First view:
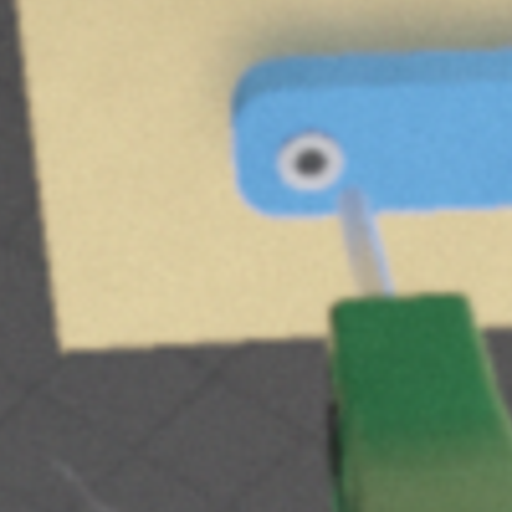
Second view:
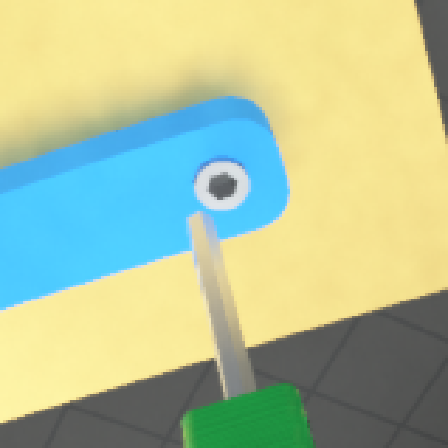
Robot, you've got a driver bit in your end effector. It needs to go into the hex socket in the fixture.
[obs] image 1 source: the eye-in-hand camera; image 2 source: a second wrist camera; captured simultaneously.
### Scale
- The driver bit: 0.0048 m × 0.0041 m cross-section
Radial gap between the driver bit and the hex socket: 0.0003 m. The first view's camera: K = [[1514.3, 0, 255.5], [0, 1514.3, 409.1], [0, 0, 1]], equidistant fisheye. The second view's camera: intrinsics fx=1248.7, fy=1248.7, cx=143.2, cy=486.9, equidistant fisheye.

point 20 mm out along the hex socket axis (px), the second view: [235, 241]
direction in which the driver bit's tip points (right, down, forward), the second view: [-0.10, -0.72, 0.68]
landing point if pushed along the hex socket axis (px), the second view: [193, 194]
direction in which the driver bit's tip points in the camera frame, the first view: [-0.04, -0.52, 0.85]
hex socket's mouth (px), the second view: [222, 186]
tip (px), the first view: [352, 199]
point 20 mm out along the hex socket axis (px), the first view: [322, 237]
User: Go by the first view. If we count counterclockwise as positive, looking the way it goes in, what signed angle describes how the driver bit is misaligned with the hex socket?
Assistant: 11.4°
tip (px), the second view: [199, 222]
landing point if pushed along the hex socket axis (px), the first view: [344, 162]
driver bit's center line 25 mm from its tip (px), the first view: [371, 277]
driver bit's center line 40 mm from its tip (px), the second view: [238, 385]
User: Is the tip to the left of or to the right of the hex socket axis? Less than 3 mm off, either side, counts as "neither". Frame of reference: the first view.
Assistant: right
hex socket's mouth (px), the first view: [310, 163]
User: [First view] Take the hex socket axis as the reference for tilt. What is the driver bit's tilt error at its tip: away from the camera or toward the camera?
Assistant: The tip is off by 8.0° away from the camera.
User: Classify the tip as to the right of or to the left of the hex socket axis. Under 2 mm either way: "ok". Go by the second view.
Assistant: left
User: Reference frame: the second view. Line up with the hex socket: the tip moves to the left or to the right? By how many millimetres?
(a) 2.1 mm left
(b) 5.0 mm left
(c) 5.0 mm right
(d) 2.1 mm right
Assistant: c
